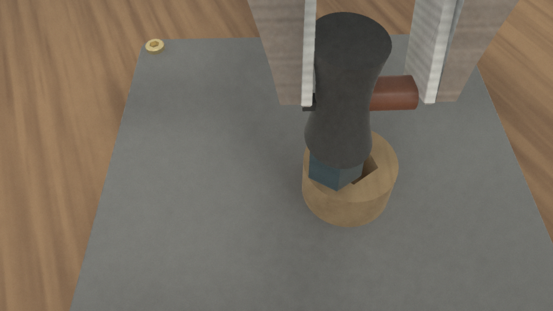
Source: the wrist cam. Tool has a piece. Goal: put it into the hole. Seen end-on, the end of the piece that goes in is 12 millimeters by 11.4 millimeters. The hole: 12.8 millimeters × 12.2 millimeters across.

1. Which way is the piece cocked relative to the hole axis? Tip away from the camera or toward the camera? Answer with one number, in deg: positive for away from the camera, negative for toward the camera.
-8
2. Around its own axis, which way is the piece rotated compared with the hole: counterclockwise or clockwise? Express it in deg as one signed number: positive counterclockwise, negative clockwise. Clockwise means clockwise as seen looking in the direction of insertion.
+1
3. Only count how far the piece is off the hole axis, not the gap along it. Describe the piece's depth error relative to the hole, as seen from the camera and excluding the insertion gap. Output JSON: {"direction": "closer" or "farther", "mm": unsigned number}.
{"direction": "closer", "mm": 5.9}
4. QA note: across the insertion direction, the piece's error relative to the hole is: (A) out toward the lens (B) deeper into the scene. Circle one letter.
A
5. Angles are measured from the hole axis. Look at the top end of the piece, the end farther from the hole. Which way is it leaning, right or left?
Left
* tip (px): [333, 171]
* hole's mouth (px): [350, 161]
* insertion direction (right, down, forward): [0.02, 0.60, 0.80]
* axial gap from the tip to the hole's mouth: 0.29 cm
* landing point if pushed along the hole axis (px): [332, 178]
